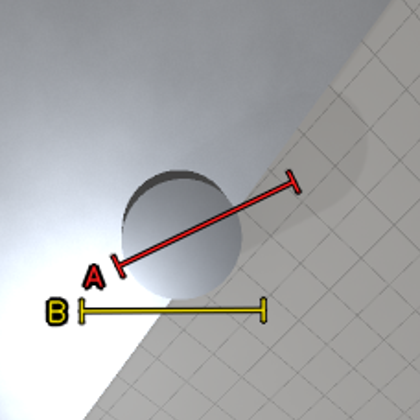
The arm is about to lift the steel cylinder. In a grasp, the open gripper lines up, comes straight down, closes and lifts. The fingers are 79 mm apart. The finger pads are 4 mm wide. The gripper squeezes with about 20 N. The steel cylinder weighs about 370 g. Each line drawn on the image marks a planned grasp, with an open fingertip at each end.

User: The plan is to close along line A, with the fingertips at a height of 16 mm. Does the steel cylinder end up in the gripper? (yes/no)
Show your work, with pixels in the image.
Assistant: Open fingertips: (118, 266) and (293, 181)
Way in: clear.
The fingers overlap it by 9 mm from their tips.
Width at the pads: 48 mm
Once gripped, the pads press on it head-on.
Weight: about 370 g
Center of mass: (179, 234), 0 mm horizontally from the middle of where it's gripped
The pads can hold that.
Answer: yes
